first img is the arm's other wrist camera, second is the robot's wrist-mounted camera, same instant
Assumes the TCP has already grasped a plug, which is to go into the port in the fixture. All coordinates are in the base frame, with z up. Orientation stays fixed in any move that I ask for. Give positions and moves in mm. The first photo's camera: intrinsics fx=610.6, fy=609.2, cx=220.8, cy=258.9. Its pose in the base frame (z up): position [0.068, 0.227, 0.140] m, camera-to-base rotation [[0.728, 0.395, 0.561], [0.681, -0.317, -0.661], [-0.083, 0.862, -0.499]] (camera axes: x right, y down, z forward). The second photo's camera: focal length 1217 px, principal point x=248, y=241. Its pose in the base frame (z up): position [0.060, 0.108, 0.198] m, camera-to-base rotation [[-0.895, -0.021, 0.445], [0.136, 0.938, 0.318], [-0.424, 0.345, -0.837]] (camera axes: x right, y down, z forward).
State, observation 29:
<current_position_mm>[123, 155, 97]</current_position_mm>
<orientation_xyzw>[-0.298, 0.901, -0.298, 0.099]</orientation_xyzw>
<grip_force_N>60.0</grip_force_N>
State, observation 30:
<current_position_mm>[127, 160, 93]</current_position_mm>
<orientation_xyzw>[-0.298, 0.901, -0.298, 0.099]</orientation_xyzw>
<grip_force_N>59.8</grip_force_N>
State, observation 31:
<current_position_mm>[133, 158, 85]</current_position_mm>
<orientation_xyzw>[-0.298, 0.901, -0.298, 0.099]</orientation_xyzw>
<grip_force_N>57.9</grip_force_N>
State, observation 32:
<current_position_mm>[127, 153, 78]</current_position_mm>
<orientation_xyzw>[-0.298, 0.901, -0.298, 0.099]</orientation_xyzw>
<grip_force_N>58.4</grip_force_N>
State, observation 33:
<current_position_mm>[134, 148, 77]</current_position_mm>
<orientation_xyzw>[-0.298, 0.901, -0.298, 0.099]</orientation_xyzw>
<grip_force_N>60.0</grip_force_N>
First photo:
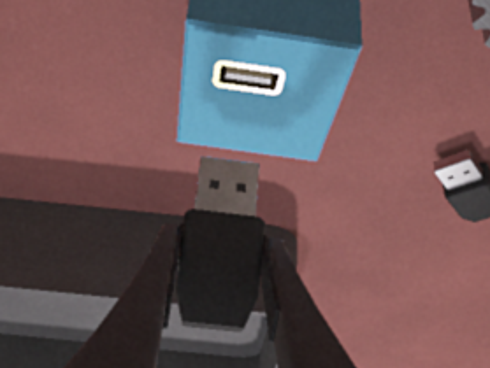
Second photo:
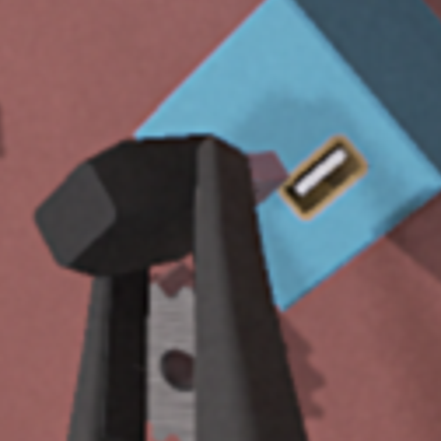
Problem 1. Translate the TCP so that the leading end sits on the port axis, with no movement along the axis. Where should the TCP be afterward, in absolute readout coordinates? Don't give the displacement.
[133, 153, 77]
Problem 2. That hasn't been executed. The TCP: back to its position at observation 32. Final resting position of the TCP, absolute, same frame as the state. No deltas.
[127, 153, 78]
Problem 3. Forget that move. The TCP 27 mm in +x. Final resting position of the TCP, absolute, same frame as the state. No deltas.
[161, 148, 77]
